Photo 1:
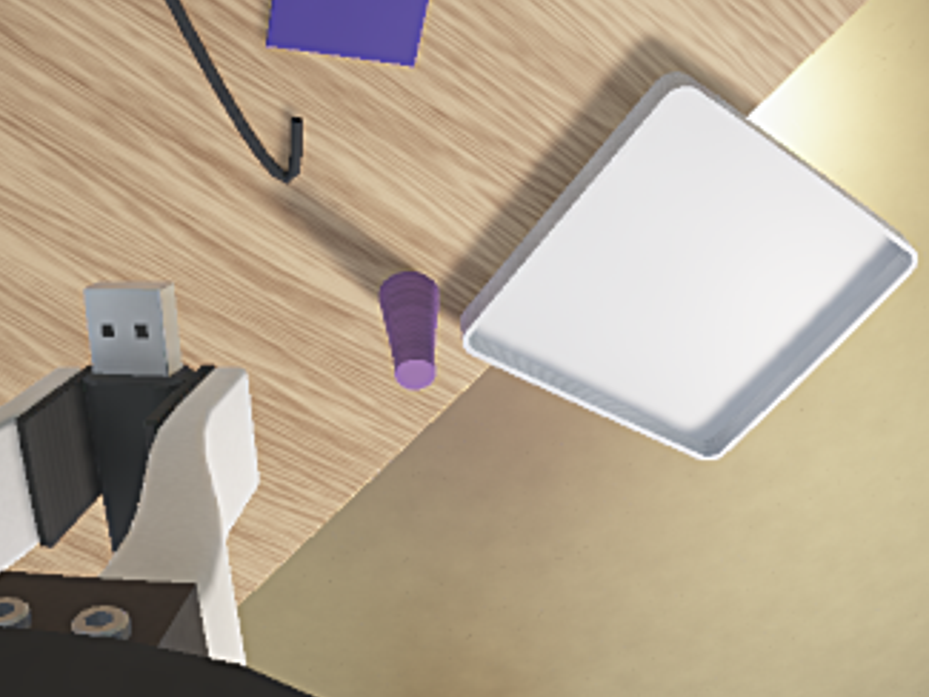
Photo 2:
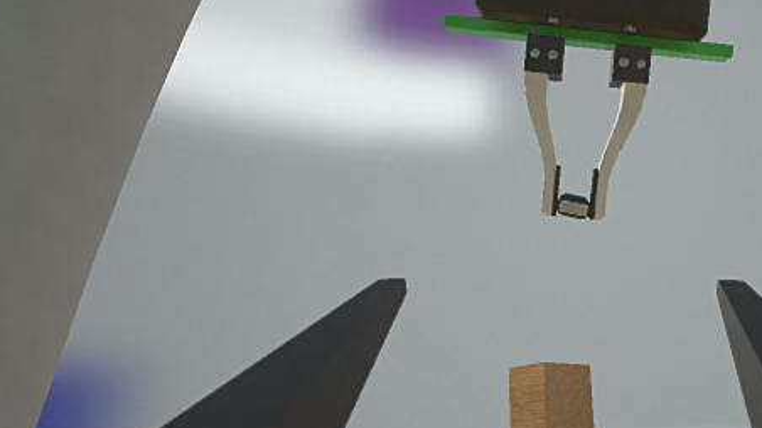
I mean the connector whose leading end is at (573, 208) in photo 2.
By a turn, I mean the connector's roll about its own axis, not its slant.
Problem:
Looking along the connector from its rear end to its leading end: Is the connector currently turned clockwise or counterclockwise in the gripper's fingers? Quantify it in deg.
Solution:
Counterclockwise, 7°

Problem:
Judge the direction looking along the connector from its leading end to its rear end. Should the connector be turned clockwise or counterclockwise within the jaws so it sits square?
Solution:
Counterclockwise
